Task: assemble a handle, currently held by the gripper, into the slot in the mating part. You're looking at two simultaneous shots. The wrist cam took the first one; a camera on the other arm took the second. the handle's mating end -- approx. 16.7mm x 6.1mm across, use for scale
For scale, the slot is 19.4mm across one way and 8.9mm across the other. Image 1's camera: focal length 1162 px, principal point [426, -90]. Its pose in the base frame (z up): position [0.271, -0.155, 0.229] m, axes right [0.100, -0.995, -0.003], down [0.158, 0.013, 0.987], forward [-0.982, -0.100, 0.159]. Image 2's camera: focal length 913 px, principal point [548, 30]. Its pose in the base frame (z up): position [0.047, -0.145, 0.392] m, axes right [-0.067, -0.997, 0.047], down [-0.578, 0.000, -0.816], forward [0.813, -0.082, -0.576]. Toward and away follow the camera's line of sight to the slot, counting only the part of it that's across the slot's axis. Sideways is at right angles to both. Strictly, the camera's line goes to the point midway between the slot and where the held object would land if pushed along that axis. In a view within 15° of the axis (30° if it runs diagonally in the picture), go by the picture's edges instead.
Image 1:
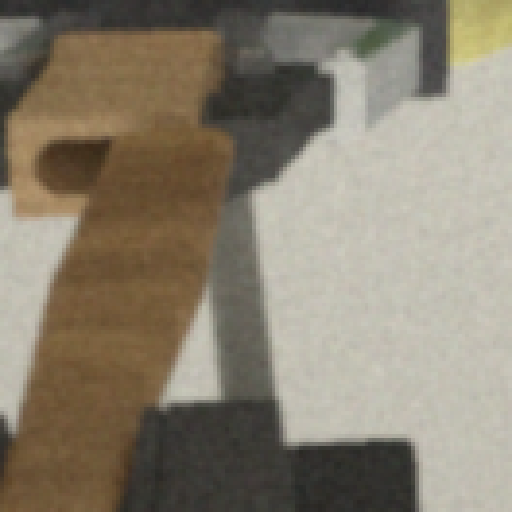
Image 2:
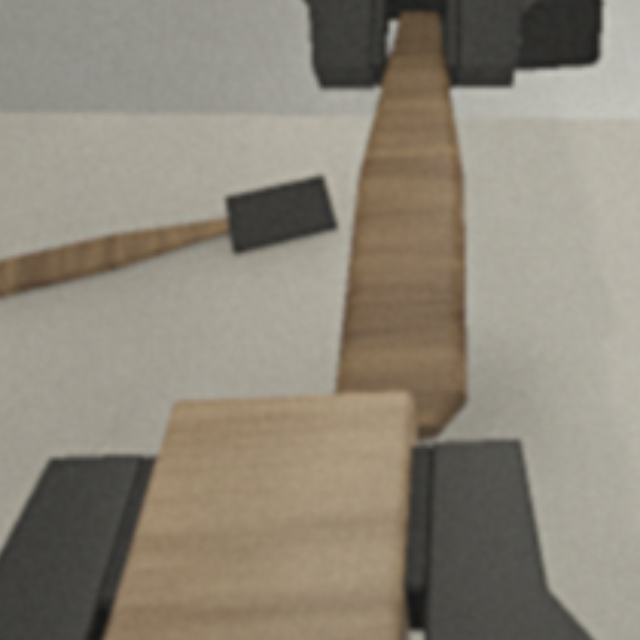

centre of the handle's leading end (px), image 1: [176, 138]
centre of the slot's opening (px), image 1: [102, 166]
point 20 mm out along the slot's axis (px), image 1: [75, 226]
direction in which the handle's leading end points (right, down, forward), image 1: [-0.08, -0.20, 0.98]
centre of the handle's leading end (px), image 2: [399, 434]
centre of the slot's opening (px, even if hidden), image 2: [301, 432]
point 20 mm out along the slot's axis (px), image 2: [324, 291]
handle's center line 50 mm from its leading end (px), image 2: [413, 141]
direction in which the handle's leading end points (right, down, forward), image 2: [0.08, 0.61, -0.78]
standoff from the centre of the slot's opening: 2 mm
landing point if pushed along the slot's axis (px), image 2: [398, 450]
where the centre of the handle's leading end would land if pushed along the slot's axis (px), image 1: [177, 133]
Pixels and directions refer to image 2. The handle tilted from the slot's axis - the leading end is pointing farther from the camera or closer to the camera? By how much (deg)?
farther, 2 degrees
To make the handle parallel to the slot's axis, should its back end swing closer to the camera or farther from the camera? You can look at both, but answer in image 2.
farther
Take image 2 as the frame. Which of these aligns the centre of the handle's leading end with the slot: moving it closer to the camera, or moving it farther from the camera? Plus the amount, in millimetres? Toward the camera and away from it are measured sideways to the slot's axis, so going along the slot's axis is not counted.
closer, 3 mm
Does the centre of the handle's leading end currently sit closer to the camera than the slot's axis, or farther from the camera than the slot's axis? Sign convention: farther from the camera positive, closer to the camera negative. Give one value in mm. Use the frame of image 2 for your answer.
3
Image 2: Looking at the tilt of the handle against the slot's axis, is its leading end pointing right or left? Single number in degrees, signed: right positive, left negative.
1
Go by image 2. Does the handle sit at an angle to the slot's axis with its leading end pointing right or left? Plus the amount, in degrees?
right, 1 degree
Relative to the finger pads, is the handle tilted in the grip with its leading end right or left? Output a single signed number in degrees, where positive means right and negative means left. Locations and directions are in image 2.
1
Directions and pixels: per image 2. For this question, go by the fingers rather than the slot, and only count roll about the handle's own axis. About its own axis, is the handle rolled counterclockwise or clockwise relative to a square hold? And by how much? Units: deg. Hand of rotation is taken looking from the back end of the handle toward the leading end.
0 degrees
